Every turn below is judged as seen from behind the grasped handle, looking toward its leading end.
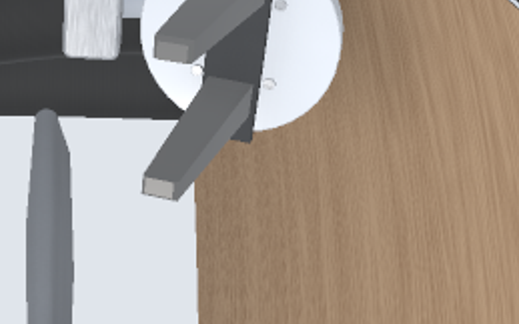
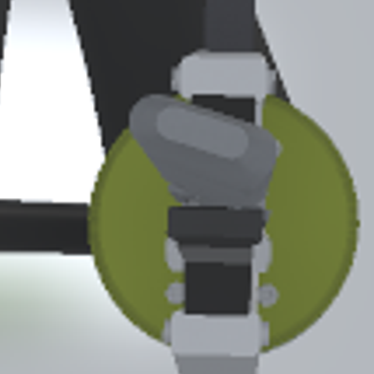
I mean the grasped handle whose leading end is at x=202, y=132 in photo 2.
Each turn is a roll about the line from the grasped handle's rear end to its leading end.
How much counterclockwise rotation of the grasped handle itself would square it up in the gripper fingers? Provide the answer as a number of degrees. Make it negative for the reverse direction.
-16
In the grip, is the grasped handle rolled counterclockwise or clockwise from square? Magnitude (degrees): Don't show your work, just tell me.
16° counterclockwise
